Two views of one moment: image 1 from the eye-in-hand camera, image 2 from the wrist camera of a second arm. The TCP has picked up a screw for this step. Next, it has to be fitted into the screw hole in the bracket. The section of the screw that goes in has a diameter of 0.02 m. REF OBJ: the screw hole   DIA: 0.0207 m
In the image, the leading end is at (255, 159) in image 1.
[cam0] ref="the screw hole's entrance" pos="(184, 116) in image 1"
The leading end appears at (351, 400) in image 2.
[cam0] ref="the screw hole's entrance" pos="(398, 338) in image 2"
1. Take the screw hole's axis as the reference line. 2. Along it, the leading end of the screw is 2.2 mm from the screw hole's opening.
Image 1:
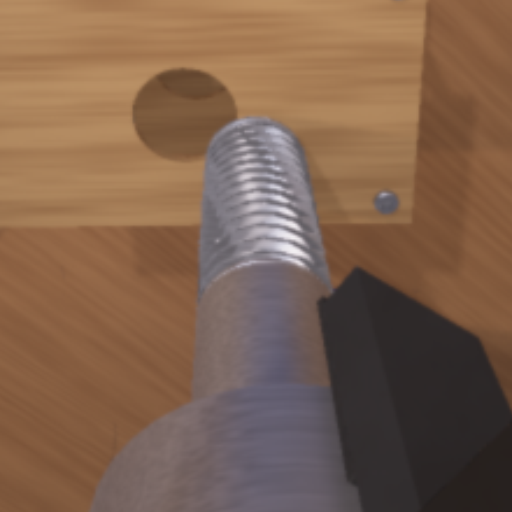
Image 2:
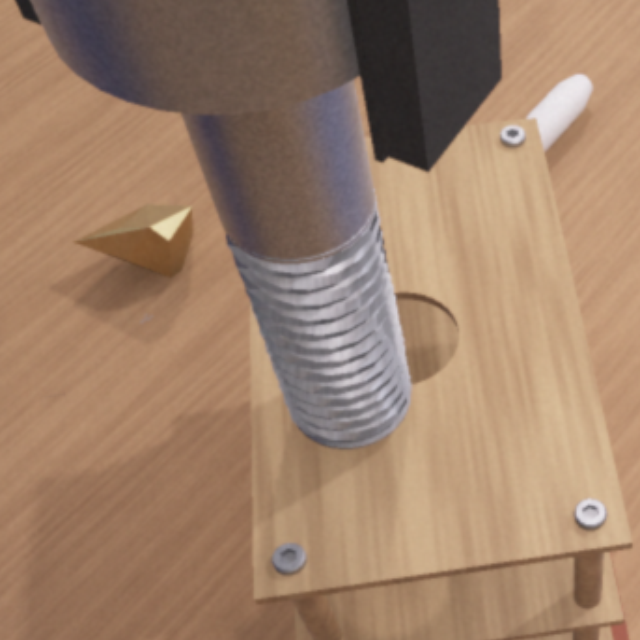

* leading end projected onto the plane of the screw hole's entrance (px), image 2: (353, 408)
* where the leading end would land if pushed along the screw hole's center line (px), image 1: (254, 153)
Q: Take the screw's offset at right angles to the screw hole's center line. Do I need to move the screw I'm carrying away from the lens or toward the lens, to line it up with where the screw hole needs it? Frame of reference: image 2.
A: I need to move it away from the lens.
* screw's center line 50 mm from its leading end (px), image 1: (268, 350)
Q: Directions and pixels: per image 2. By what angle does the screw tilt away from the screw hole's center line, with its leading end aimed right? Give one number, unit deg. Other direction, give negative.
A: -1
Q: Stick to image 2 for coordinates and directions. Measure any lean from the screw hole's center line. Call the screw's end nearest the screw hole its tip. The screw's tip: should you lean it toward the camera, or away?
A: toward
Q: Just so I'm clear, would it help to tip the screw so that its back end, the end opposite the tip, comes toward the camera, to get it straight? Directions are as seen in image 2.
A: No
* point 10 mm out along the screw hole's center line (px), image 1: (180, 141)
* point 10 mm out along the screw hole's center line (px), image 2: (390, 299)
